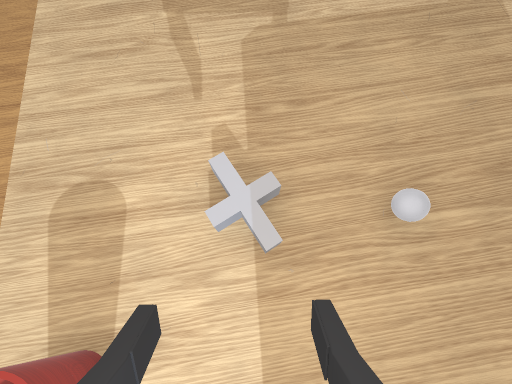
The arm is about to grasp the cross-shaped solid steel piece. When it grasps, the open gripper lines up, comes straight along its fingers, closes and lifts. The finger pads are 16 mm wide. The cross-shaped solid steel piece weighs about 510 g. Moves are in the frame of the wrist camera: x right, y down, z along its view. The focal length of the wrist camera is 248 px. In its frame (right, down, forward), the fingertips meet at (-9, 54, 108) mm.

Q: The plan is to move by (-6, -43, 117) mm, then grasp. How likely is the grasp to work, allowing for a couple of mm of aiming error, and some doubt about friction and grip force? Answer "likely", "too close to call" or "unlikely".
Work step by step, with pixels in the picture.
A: Open fingertips: (202, 205) and (275, 203)
Their height above the table: 18 mm
Way in: clear.
The fingers overlap it by 16 mm from their tips.
Width at the pads: 54 mm
Once gripped, the pads press on it about 20° from head-on.
Weight: about 510 g
Center of mass: (244, 202)
The pads can hold that.
Answer: likely

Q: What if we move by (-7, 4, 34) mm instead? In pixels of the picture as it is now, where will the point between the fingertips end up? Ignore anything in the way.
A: (227, 294)

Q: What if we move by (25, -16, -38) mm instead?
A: (312, 327)

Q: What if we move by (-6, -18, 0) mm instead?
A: (221, 276)

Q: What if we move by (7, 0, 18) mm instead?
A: (251, 298)
